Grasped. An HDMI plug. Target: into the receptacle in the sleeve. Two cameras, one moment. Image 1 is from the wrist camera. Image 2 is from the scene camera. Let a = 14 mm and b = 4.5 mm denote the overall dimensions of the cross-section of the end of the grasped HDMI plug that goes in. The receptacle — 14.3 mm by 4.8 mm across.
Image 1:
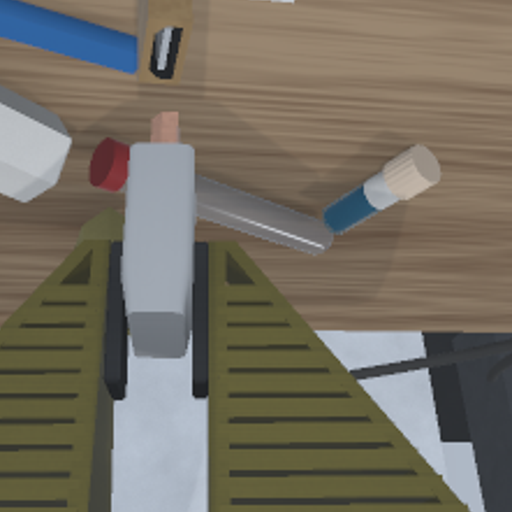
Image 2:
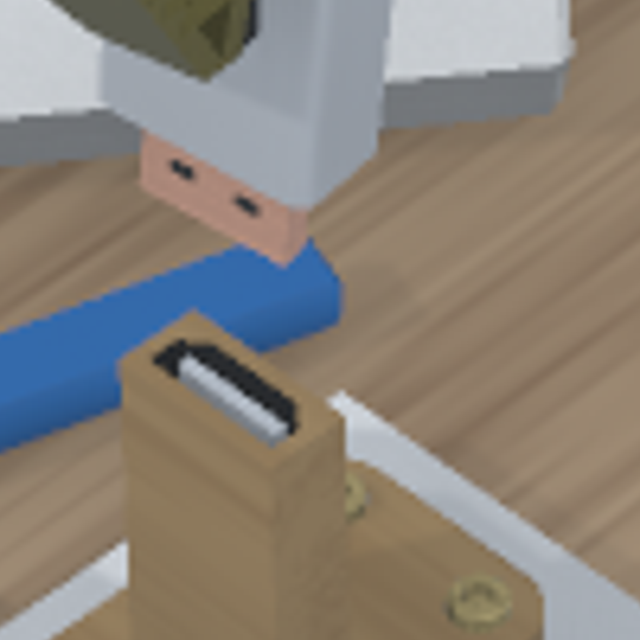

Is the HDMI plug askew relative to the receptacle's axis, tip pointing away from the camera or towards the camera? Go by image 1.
Away
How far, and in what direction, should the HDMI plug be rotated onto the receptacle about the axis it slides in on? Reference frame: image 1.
10 degrees clockwise
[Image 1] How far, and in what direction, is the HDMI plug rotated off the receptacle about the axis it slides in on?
10 degrees counterclockwise
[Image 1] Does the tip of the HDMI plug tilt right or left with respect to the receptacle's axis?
Right
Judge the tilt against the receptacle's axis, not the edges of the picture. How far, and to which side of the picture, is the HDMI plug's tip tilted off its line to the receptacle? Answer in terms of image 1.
3° to the right
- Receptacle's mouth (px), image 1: (164, 53)
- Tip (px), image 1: (166, 136)
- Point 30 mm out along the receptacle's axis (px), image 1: (168, 193)
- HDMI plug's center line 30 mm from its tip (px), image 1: (159, 289)
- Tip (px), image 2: (228, 213)
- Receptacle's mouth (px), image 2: (231, 387)
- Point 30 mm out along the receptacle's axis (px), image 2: (223, 102)
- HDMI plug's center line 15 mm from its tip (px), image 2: (242, 67)
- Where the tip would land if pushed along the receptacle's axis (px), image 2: (233, 387)
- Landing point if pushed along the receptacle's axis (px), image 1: (164, 53)
